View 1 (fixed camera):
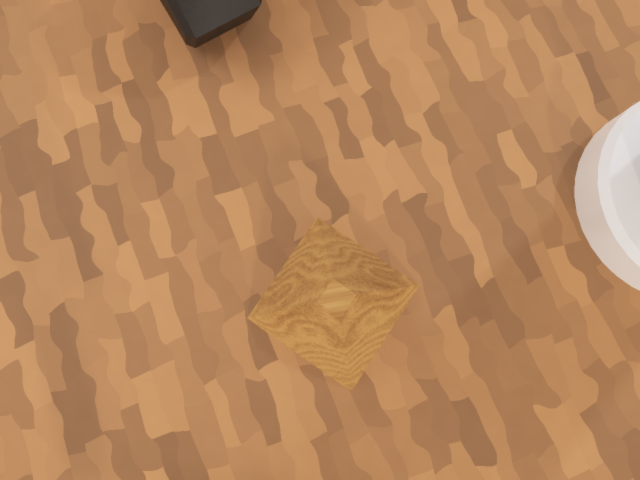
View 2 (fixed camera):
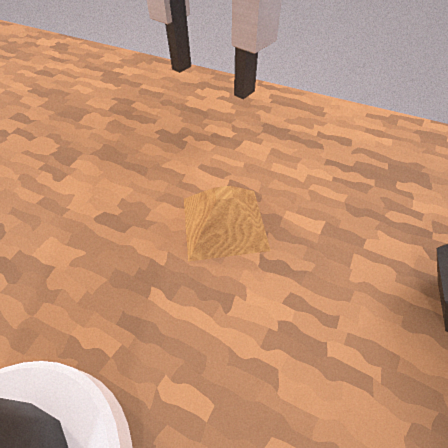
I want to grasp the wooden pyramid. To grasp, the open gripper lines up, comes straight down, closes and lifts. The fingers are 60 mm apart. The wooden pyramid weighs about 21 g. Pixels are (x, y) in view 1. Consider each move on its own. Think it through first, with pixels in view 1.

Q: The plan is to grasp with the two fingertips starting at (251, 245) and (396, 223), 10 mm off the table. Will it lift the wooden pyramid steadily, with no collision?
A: Way in: clear.
The fingers overlap it by 8 mm from their tips.
They meet a corner or a slope.
That's too steep for friction to hold.
Answer: No

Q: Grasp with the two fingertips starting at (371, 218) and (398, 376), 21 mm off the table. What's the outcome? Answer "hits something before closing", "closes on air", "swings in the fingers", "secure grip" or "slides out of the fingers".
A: Way in: clear.
The fingers overlap it by 6 mm from their tips.
They meet a corner or a slope.
That's too steep for friction to hold.
Answer: slides out of the fingers
